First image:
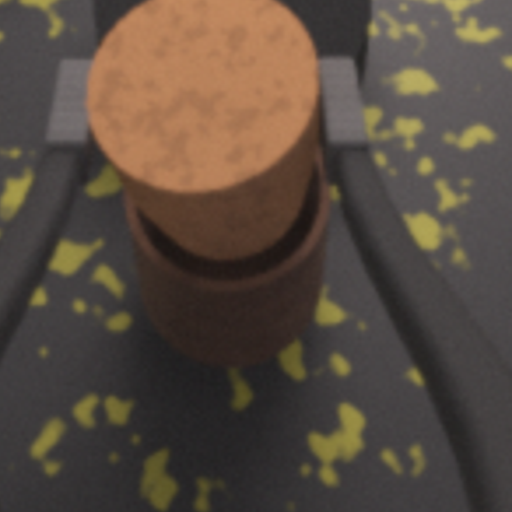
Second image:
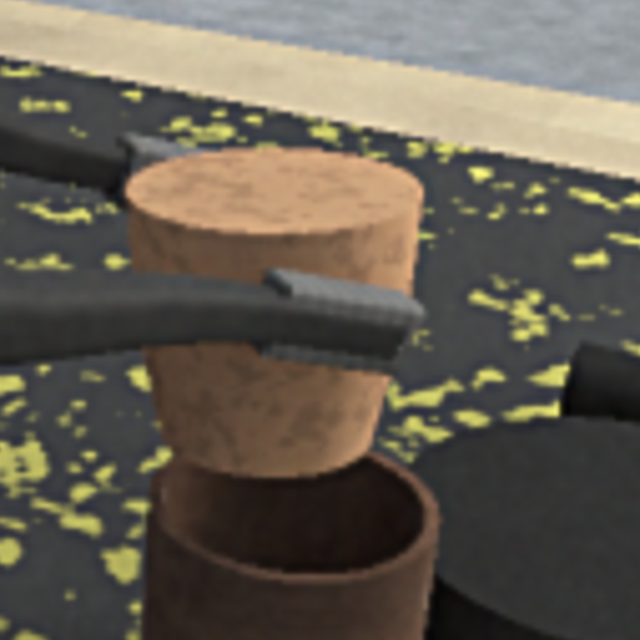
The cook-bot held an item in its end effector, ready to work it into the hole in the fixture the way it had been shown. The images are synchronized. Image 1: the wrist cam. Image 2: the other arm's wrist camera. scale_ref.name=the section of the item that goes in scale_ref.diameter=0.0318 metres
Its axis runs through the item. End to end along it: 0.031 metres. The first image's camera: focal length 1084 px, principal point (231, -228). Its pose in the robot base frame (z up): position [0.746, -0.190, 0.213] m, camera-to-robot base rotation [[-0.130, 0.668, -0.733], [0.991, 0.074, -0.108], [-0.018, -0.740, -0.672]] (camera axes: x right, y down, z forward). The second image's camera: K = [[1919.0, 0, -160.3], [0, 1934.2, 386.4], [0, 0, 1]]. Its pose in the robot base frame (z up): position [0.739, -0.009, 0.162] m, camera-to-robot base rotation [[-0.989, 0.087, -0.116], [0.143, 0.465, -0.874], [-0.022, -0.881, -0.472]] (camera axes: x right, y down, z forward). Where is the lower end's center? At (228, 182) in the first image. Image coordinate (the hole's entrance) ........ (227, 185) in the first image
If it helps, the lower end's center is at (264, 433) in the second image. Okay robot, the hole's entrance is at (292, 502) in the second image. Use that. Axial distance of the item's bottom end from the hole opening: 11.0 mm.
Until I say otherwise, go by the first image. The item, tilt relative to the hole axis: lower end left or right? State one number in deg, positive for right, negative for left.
6
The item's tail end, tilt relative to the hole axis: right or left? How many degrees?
left, 6°
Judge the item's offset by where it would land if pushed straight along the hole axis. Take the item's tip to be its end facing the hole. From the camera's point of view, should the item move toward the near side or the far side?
Toward the far side.
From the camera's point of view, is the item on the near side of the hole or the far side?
The near side.
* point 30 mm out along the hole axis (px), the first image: (223, 91)
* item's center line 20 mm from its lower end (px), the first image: (211, 118)
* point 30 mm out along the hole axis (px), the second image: (314, 284)
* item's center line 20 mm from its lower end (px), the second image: (269, 277)
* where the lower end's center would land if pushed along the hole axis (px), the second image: (257, 510)
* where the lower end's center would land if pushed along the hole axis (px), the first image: (229, 213)
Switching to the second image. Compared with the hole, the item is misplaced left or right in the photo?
Left
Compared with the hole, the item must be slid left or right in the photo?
Right
